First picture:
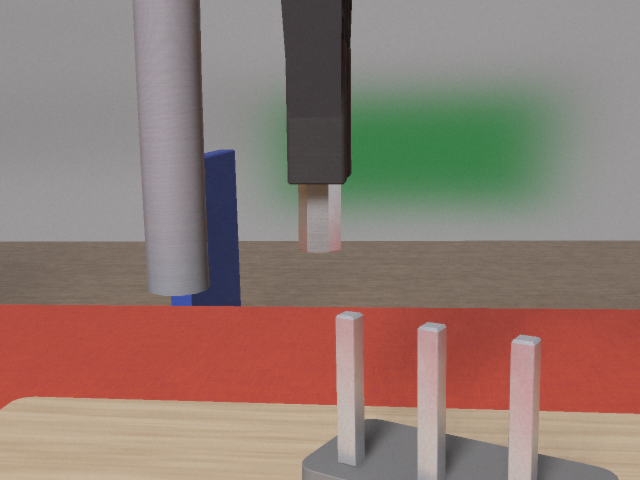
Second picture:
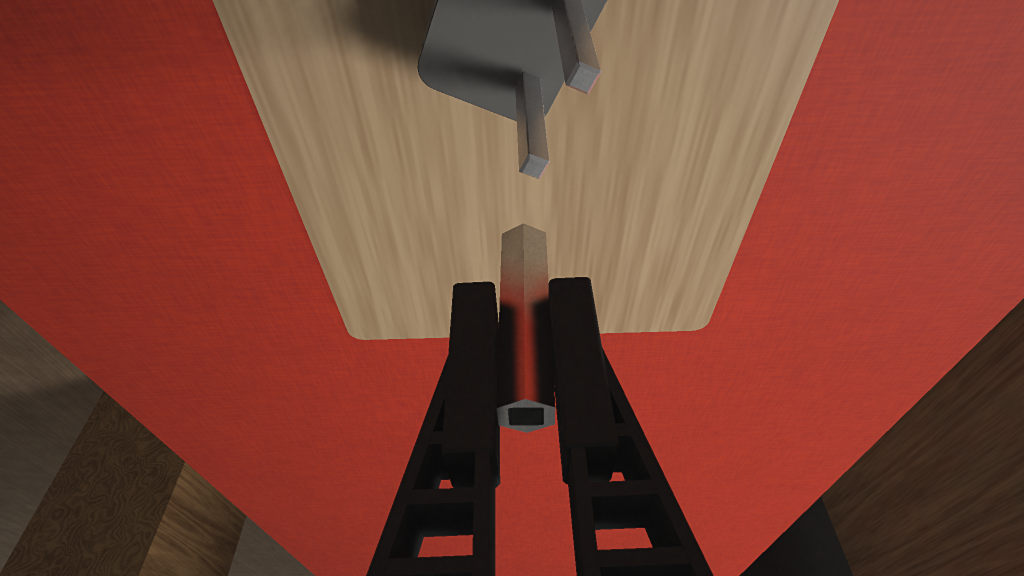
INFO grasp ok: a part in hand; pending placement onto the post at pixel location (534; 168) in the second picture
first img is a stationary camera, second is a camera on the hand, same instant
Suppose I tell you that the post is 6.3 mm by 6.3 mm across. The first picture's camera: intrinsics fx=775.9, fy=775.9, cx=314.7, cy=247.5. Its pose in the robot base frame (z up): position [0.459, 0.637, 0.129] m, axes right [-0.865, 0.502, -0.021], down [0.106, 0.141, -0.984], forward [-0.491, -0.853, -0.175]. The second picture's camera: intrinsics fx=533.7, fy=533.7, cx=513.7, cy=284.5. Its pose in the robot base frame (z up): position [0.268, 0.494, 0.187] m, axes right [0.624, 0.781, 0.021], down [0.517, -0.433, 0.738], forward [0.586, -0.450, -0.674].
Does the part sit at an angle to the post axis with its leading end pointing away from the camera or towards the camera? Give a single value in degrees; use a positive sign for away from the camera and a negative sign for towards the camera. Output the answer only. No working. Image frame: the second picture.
+1
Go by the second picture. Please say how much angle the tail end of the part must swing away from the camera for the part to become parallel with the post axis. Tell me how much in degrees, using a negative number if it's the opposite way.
+1
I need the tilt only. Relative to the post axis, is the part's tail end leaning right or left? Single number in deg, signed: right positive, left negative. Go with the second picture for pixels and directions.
-1
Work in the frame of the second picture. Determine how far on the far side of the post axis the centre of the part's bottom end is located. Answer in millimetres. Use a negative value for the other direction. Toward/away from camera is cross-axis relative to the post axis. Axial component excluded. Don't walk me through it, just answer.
+8.8
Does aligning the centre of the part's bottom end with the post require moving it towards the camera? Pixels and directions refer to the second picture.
yes
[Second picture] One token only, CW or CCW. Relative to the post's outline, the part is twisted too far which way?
CCW
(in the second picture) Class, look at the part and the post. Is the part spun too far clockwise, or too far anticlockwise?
anticlockwise
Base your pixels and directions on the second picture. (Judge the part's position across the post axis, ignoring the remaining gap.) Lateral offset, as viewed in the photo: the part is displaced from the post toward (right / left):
Left
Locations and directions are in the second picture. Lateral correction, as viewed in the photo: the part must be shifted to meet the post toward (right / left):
Right
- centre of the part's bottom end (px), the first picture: (319, 250)
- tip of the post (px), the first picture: (349, 313)
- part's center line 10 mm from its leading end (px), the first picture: (319, 216)
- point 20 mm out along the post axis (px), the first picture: (348, 247)
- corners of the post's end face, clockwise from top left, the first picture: (337, 314), (346, 310), (361, 312), (352, 316)
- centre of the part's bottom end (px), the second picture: (524, 241)
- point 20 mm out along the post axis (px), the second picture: (538, 217)
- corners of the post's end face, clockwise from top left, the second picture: (529, 157), (547, 164), (539, 179), (521, 172)
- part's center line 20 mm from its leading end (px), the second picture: (524, 300)
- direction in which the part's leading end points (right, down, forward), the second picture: [0.01, -0.73, 0.68]
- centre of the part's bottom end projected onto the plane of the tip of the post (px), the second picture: (522, 195)
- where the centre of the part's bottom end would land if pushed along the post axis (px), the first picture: (320, 310)
